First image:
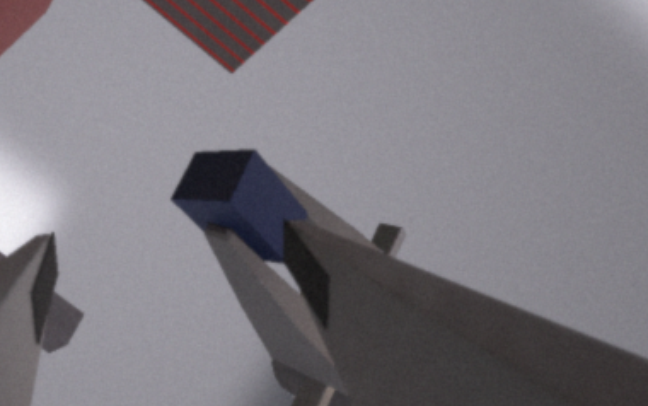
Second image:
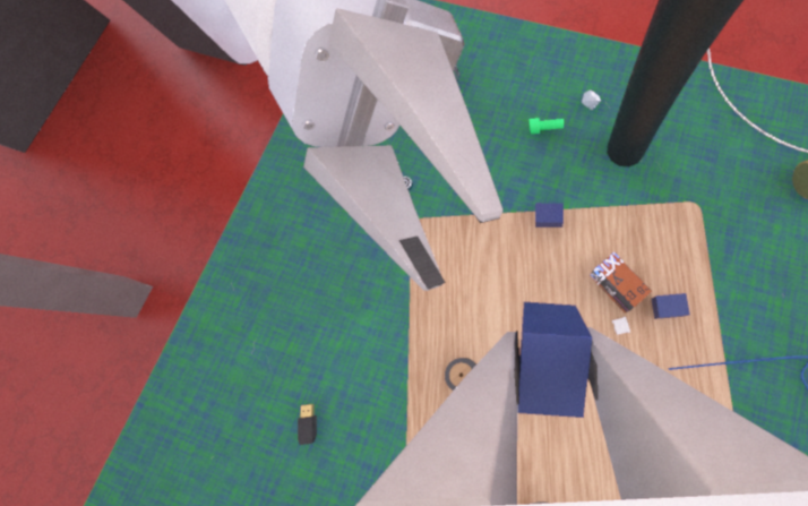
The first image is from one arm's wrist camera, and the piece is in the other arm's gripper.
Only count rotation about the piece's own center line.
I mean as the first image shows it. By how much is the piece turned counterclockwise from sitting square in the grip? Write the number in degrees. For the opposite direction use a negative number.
+8
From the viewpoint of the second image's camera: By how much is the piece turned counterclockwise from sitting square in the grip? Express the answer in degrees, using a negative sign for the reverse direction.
-8
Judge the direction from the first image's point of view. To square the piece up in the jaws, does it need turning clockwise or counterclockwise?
Clockwise
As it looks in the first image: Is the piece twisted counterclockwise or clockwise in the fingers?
Counterclockwise
